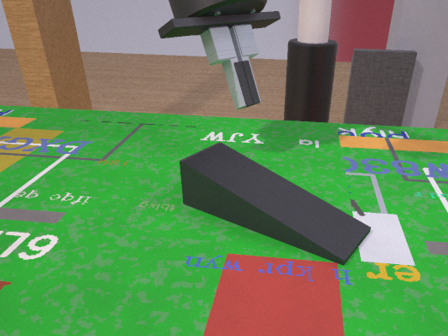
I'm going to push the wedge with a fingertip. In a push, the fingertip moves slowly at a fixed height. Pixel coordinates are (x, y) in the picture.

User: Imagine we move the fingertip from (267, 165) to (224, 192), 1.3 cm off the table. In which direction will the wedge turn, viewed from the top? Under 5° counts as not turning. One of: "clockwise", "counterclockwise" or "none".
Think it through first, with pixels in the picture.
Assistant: In the picture, it goes mostly left.
The center of mass is at (252, 195).
The push's line passes above the center of mass.
Pushing left, above the center of mass, turns it counterclockwise.
Answer: counterclockwise
